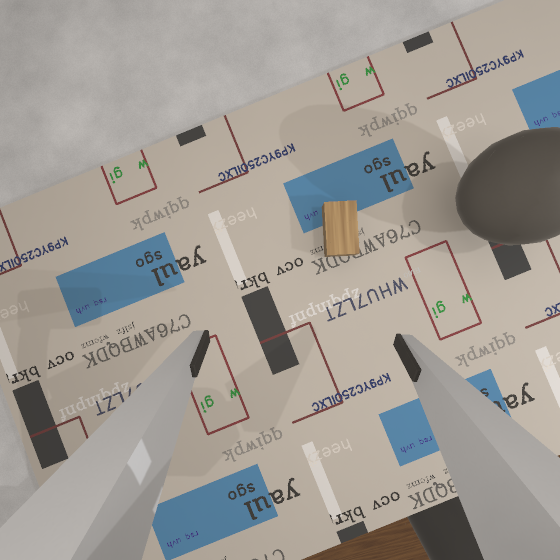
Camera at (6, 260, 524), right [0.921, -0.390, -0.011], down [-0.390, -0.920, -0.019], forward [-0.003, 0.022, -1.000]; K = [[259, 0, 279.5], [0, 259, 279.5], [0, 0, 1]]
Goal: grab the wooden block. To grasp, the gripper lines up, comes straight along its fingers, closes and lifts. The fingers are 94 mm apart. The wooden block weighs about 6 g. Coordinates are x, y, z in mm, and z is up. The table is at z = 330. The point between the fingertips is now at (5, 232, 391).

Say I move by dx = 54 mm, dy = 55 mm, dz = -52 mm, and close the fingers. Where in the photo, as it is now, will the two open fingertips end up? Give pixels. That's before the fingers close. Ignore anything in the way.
(269, 221) and (401, 223)

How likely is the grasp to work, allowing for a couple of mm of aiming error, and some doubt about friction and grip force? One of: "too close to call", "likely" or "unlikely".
likely

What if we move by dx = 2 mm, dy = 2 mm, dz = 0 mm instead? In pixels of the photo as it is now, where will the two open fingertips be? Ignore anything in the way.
(212, 329) and (397, 333)

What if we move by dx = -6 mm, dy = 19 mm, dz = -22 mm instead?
(197, 302) and (355, 305)

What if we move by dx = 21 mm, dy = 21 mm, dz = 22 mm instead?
(220, 281) and (440, 284)

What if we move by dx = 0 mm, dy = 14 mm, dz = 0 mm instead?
(199, 310) and (383, 313)
